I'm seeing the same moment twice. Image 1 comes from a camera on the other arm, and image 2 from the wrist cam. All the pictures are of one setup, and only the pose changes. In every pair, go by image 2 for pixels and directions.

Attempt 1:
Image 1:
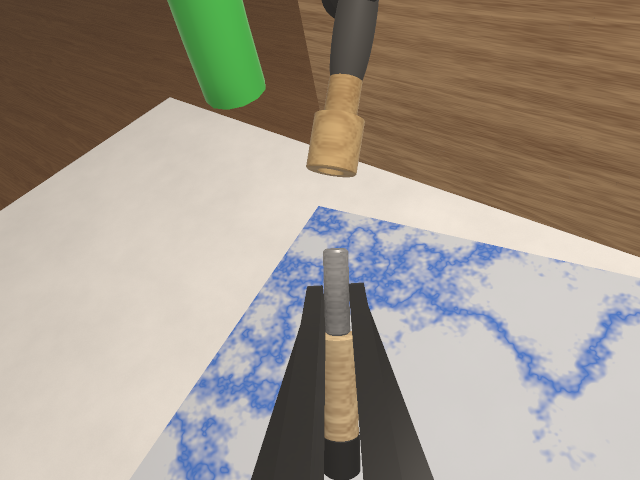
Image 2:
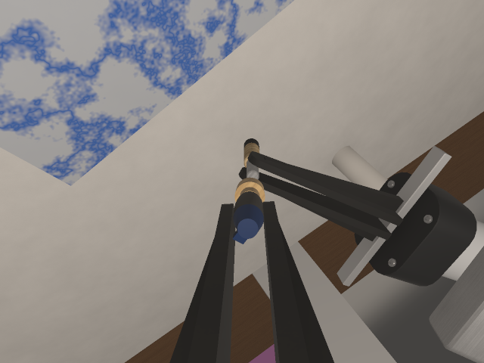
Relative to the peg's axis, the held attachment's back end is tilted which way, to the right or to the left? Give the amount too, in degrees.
Left, 1°

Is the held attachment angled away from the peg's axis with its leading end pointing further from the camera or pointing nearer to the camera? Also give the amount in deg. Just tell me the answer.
Further, 13°

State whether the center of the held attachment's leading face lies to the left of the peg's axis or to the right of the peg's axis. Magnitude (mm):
Left, 1.5 mm
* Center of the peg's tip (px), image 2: [252, 176]
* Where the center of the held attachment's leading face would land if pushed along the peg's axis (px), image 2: [249, 176]
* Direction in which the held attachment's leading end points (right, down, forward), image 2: [0.03, -0.15, 0.99]
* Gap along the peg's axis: 18.9 mm

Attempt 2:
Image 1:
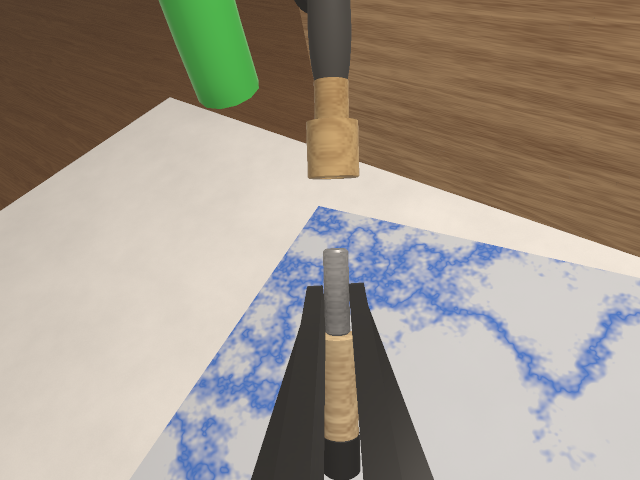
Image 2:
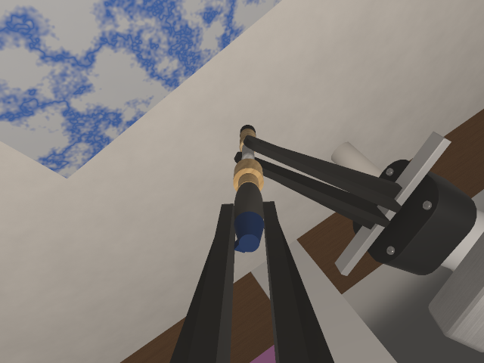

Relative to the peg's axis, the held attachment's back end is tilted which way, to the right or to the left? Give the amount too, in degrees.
0°

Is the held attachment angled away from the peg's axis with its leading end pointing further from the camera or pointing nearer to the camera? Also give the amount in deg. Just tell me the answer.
0°

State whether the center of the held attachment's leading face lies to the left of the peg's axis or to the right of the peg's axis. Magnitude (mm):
0.0 mm
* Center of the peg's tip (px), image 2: [248, 159]
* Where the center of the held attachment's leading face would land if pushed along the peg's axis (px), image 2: [248, 159]
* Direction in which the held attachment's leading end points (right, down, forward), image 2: [0.01, -0.36, 0.93]
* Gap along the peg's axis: 17.3 mm
